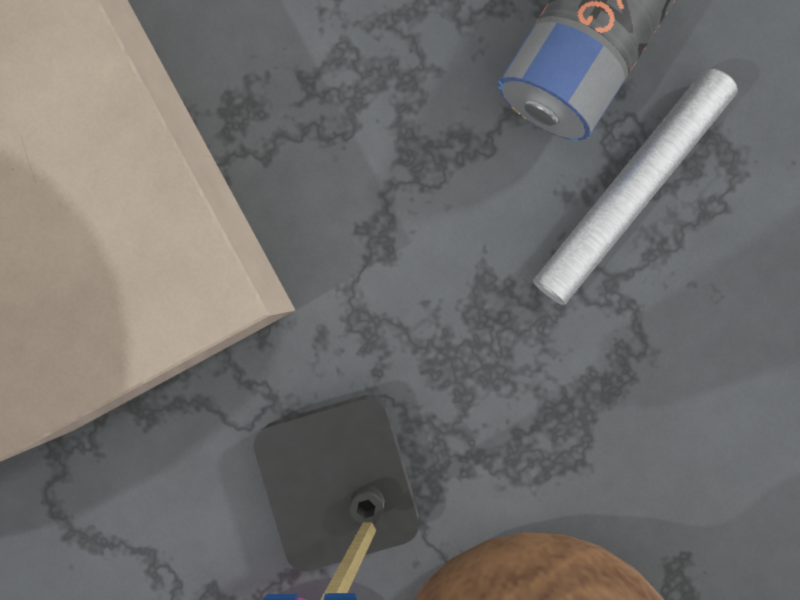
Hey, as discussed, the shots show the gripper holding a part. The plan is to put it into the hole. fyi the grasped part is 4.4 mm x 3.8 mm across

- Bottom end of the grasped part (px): (367, 529)
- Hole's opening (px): (366, 509)
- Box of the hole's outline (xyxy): [356, 499, 375, 518]
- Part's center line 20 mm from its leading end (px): (352, 559)
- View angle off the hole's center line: 20°
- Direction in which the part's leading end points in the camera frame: [0.11, 0.04, 0.99]
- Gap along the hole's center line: 2.9 mm
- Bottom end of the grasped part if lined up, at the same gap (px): (365, 513)

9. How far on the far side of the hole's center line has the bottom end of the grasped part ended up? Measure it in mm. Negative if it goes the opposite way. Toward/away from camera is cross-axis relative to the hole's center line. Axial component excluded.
3.9

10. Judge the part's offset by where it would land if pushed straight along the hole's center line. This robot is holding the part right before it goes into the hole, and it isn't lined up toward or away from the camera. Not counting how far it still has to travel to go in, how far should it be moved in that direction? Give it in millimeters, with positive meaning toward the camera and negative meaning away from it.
+3.9 mm

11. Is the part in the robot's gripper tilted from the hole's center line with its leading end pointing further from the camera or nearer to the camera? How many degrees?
Further, 3°

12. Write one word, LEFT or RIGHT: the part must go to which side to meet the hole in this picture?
LEFT

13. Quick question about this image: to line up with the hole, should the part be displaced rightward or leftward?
It should be displaced leftward.

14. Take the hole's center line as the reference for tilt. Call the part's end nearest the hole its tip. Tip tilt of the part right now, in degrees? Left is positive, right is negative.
-6°

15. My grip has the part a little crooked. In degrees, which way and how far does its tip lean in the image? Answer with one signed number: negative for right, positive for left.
-6°

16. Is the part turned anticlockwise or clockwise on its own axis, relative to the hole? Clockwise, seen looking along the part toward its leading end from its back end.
Clockwise
